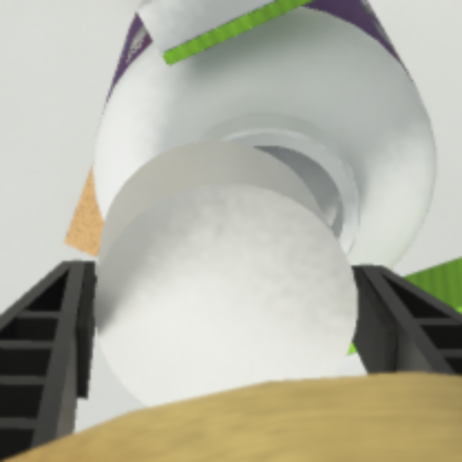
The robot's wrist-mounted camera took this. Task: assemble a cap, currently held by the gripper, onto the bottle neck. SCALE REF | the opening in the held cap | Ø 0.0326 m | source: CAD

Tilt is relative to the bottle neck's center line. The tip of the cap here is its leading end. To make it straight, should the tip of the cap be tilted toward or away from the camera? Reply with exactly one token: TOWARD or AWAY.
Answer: TOWARD

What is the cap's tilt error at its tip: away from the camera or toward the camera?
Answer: The tip is off by 7° away from the camera.

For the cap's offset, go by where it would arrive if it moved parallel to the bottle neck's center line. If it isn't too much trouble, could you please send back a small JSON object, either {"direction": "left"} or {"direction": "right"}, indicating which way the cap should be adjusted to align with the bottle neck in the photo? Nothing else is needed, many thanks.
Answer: {"direction": "right"}

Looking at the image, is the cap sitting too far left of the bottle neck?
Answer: Yes

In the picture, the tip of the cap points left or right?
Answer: left

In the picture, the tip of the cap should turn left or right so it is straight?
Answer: right
